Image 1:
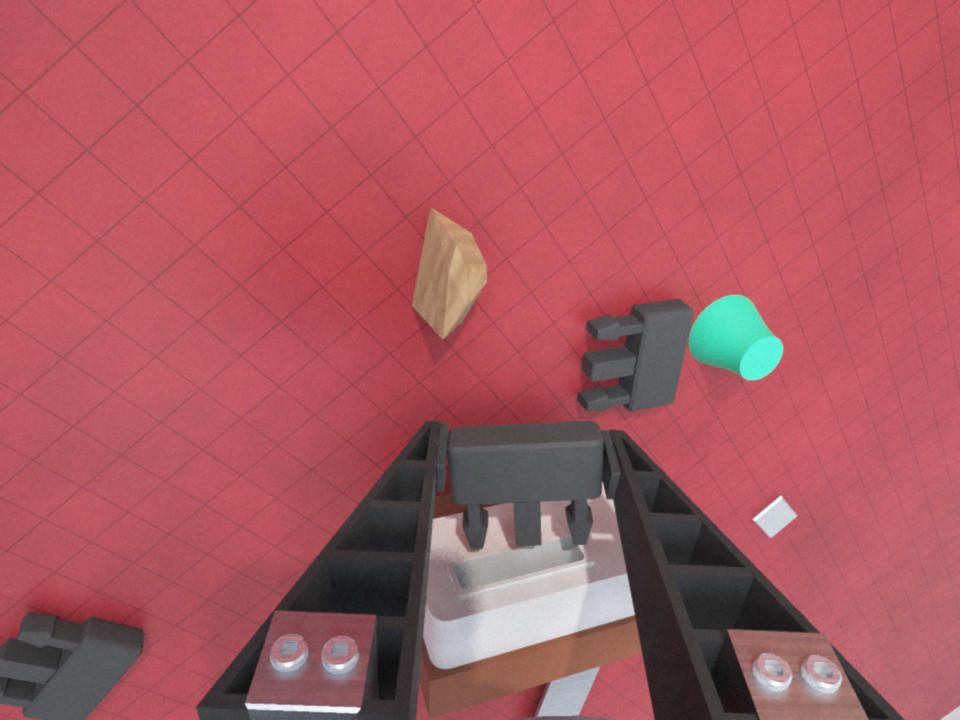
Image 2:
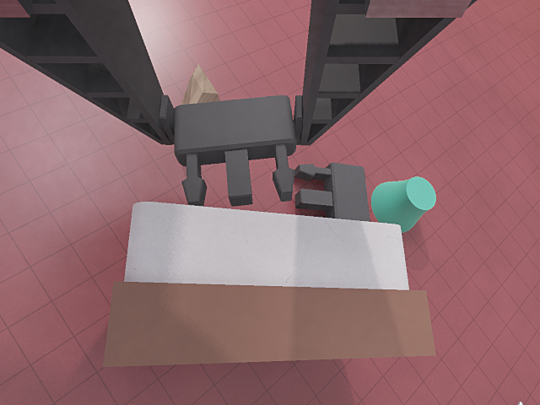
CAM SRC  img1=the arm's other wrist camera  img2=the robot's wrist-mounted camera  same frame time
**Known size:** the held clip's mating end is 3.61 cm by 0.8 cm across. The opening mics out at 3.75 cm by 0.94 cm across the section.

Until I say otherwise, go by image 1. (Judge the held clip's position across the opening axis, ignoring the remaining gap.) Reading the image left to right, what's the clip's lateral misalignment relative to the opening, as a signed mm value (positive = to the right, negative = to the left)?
+1.5 mm
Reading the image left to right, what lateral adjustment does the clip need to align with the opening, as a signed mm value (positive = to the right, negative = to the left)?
-1.5 mm
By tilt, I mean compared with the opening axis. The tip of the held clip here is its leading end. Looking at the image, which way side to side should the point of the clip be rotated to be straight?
Left
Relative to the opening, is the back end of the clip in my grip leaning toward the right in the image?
No
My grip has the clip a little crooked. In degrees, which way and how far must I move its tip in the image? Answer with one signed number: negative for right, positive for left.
5.8°
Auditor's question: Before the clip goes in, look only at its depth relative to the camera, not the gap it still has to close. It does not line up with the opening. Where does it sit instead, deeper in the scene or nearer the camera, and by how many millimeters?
Deeper in the scene, 3.6 mm
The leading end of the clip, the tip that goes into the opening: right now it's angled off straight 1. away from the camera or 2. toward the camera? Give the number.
2
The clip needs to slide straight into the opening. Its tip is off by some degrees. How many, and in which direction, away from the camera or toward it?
1.6 degrees, toward the camera.
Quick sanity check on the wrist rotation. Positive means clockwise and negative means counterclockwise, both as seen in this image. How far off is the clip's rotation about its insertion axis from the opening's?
19.2°
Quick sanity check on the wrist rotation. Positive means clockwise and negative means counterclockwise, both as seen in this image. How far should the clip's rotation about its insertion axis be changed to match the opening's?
-19.2°
